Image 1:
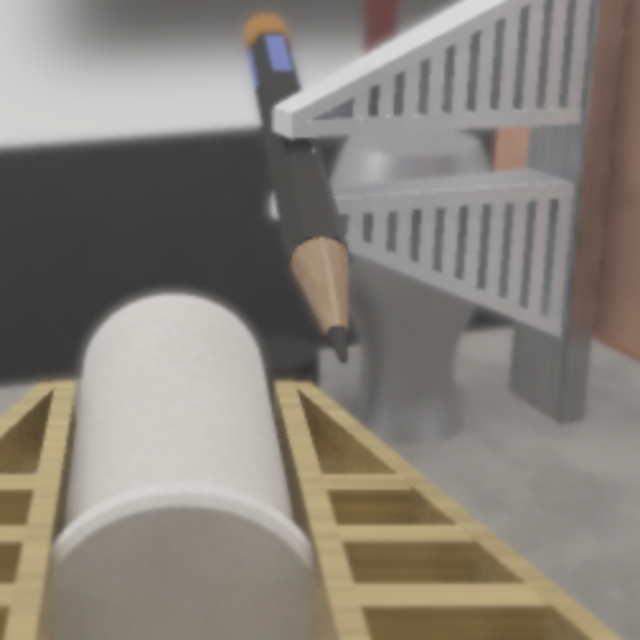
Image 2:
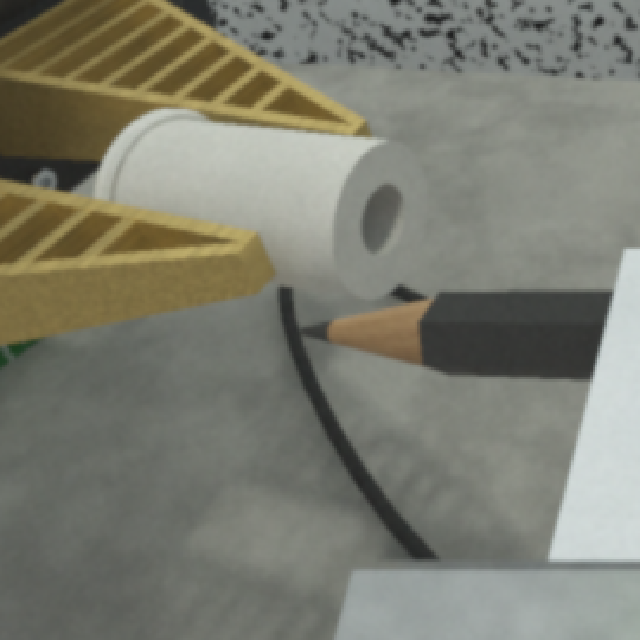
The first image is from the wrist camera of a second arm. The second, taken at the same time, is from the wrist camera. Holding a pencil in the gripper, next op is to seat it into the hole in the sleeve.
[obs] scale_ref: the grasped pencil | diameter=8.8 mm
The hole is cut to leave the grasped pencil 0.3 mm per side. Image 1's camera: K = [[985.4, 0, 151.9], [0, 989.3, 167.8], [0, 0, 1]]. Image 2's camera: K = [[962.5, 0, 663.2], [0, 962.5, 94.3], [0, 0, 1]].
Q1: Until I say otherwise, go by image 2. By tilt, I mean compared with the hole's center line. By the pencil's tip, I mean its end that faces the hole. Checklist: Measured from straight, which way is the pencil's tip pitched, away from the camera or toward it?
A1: The tip is pitched 9° away from the camera.
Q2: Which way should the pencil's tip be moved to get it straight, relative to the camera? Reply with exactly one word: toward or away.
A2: toward
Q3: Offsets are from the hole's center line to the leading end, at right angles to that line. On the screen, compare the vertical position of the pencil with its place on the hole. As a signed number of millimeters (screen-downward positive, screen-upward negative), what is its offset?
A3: +14.5 mm
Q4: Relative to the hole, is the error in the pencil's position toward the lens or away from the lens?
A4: Toward the lens
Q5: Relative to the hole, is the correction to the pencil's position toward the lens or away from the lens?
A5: Away from the lens
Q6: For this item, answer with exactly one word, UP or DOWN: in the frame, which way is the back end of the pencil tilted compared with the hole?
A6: UP
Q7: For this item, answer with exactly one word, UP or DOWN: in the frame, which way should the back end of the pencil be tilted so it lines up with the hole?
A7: DOWN
